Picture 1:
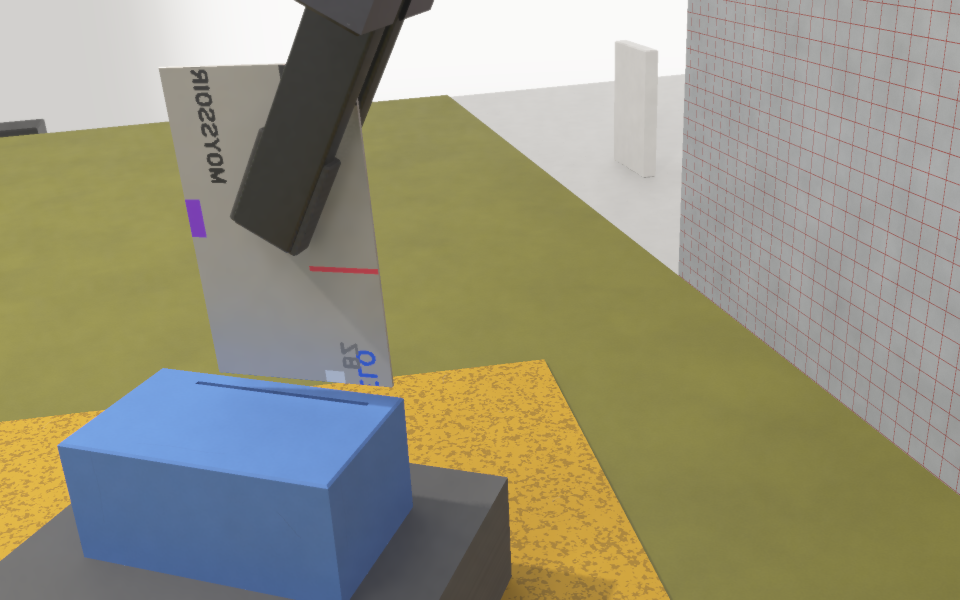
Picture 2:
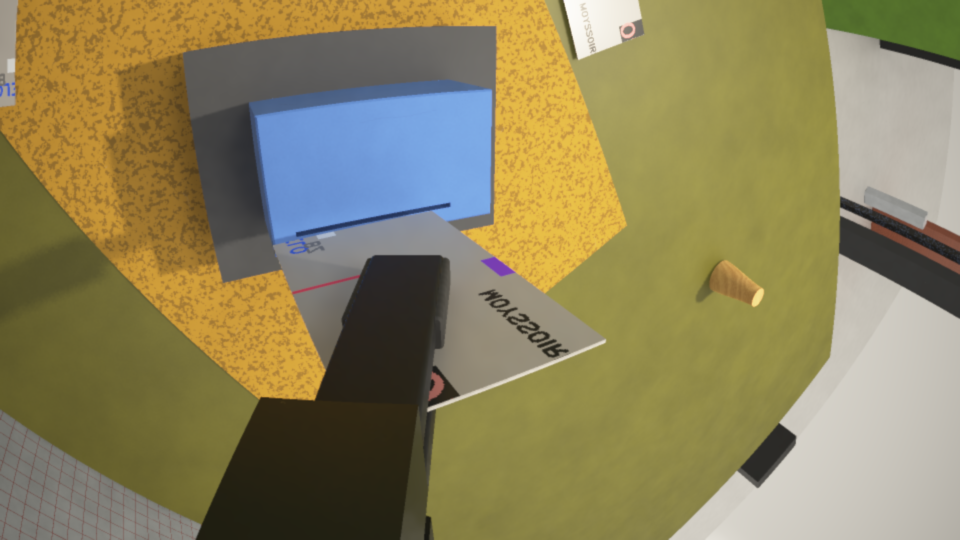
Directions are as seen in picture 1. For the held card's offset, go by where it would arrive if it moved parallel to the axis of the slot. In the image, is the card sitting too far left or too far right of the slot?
Right
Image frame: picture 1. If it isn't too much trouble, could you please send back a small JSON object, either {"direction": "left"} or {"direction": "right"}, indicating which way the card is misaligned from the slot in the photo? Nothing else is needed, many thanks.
{"direction": "right"}
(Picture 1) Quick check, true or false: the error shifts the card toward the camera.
True
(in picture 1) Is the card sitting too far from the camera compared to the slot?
No
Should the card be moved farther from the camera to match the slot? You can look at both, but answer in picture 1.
Yes
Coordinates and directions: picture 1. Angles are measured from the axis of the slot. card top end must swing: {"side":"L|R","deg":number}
{"side":"R","deg":2}
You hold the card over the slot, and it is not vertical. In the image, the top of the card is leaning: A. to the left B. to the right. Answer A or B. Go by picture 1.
A
